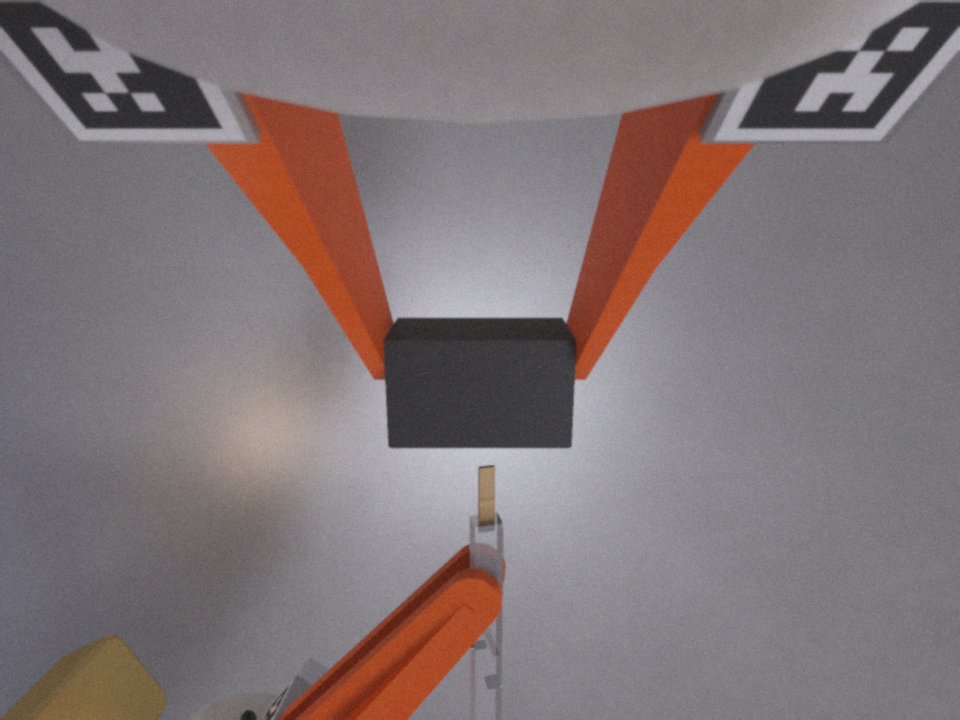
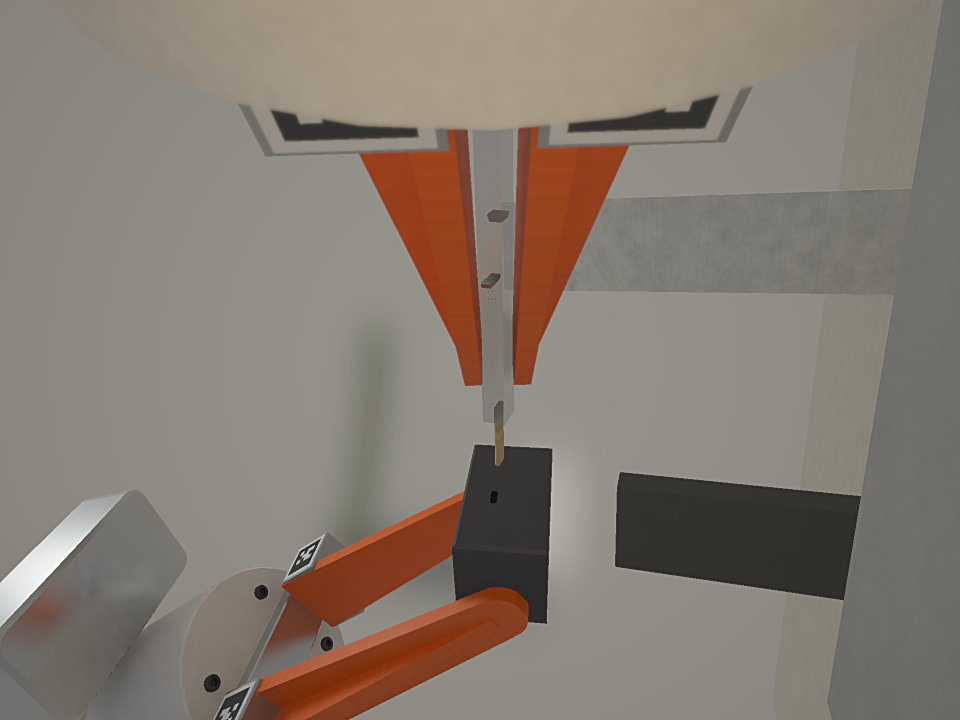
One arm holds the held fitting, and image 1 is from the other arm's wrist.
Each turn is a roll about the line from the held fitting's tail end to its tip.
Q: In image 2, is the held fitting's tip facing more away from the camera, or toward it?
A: away
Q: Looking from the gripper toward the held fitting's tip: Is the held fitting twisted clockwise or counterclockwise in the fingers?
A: clockwise
